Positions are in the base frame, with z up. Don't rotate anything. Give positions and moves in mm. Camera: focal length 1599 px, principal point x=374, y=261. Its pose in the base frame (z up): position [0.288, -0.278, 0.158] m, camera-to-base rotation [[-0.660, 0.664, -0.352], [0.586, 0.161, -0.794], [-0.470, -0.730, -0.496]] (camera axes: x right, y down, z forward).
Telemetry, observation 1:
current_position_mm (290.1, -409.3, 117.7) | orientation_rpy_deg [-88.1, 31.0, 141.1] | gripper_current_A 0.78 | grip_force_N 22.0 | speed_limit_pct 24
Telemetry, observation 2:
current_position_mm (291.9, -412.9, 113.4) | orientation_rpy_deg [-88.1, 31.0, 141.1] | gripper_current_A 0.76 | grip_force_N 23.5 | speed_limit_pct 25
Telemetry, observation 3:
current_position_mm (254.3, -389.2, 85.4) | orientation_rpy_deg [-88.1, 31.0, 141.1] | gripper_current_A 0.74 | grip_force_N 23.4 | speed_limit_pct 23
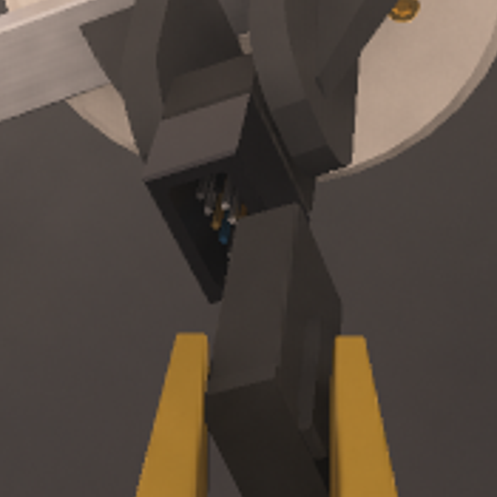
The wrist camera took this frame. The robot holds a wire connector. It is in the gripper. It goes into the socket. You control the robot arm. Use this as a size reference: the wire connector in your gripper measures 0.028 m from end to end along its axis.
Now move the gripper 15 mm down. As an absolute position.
(254.3, -389.2, 70.4)
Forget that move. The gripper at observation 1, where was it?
(290.1, -409.3, 117.7)
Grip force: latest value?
23.4 N
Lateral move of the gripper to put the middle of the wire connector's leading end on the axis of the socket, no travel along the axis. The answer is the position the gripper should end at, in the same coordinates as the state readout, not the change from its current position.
(262.5, -397.2, 83.2)
